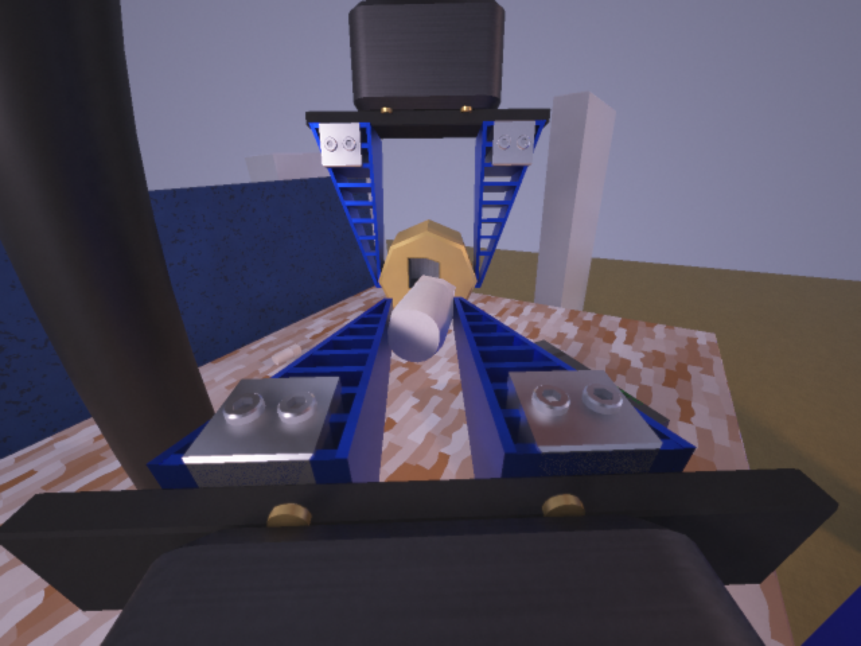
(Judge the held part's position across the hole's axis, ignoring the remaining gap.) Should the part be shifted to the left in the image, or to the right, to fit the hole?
It should be shifted to the left.
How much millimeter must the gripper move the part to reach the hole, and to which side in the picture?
6.4 mm to the left
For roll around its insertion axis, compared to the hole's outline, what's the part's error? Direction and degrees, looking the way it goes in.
Clockwise 9°
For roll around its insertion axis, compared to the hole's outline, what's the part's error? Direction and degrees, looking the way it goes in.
Clockwise 9°
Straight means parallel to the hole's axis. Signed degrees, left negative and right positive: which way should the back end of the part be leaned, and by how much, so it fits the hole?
+10°
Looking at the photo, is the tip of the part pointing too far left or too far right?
It's pointing too far right.
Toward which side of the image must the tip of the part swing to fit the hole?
Left
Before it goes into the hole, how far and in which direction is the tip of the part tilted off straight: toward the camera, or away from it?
5° away from the camera
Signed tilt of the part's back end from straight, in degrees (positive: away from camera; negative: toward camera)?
-5°
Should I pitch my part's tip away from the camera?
No.
